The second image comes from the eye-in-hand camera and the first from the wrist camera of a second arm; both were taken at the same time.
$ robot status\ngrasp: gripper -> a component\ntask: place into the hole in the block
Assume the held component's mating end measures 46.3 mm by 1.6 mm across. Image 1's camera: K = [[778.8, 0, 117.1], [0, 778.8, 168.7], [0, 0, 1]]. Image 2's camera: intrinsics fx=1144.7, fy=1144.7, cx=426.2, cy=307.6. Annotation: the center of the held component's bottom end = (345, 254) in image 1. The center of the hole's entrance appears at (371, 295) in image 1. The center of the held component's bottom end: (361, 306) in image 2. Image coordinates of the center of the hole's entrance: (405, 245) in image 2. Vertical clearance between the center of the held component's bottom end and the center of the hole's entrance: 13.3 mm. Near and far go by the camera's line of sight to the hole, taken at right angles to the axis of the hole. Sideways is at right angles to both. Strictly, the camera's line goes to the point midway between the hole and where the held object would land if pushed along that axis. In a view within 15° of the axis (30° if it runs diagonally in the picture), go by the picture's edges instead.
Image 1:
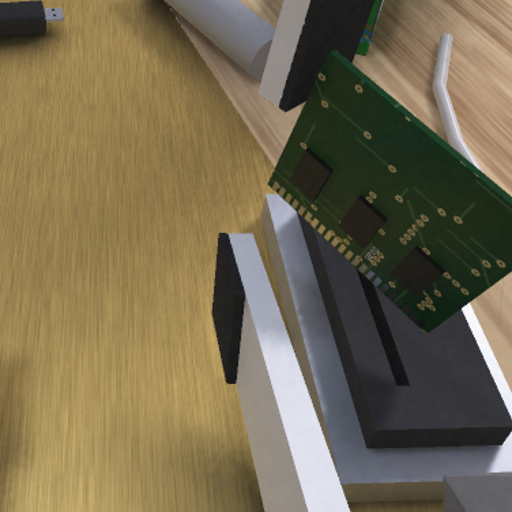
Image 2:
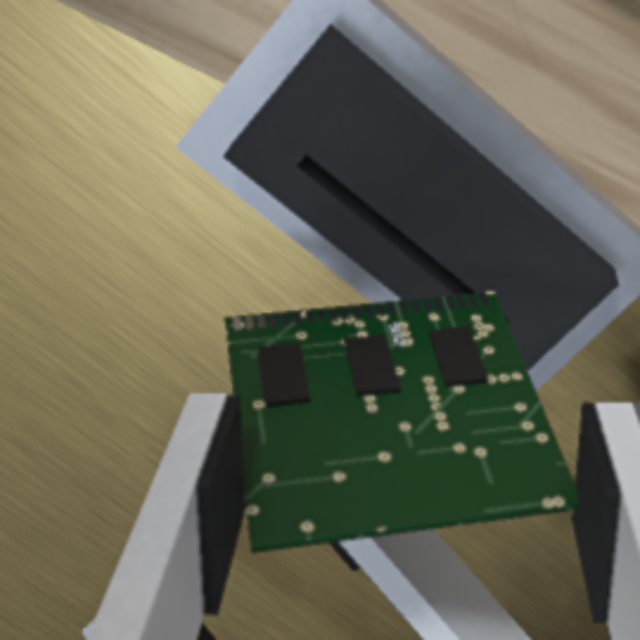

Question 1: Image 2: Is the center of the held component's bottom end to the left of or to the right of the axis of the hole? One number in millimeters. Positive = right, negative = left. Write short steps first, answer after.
Leading end at (361, 306), hole at (405, 245)
Gap along the axis ≈ 13.3 mm
Pushed straight in, it lands at (369, 274)
Its miss has a component of 30.3 px left
Scale that way ≈ 5.58 px/mm
Offset = 30.3 / 5.58 = 5.4 mm
Answer: -5.4
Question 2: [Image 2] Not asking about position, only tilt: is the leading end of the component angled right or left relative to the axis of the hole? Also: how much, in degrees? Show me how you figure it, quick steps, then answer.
Leading end at (361, 306)
30 mm back along its center line: (394, 427)
If it were straight, that would be at (341, 395)
The difference has a component of 58.2 px right
At about 6.74 px/mm, that's 58.2 / 6.74 = 8.6 mm
Its tail end leans asin(8.6 / 30) = 17° that way, so its leading end points left
Answer: left, 17 deg
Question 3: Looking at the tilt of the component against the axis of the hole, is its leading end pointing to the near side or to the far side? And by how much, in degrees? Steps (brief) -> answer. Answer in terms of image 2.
Leading end at (361, 306)
30 mm back along its center line: (394, 427)
If it were straight, that would be at (341, 395)
The difference has a component of 27.5 px to the far side
At about 5.77 px/mm, that's 27.5 / 5.77 = 4.8 mm
Its tail end leans asin(4.8 / 30) = 9° that way, so its leading end points to the near side
Answer: near side, 9 deg
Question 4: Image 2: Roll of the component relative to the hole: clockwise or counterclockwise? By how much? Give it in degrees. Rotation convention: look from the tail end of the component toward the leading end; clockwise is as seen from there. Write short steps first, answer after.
Across its leading end, its midline runs from (226, 319) to (491, 294)
Matched to the hole, that would run from (253, 245) to (457, 360)
So it's rolled about 39° counterclockwise
Answer: counterclockwise, 39 deg
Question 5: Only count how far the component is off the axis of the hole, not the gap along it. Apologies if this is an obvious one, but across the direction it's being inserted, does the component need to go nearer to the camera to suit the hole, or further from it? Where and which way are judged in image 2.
nearer
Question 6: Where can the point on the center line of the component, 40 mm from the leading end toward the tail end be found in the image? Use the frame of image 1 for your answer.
(414, 167)
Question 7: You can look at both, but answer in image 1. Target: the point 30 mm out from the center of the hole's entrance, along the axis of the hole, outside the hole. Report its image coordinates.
(407, 203)
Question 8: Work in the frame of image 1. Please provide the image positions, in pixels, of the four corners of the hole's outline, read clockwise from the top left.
(339, 221), (350, 221), (410, 385), (396, 386)
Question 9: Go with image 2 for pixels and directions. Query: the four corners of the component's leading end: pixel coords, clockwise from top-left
(226, 315), (491, 290), (490, 298), (227, 323)
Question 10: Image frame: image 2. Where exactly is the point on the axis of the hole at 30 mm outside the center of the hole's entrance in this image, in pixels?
(393, 320)
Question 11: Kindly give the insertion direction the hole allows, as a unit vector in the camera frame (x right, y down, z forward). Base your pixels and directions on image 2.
[0.05, -0.44, 0.90]
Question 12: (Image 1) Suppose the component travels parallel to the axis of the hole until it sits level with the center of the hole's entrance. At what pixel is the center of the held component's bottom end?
(332, 292)
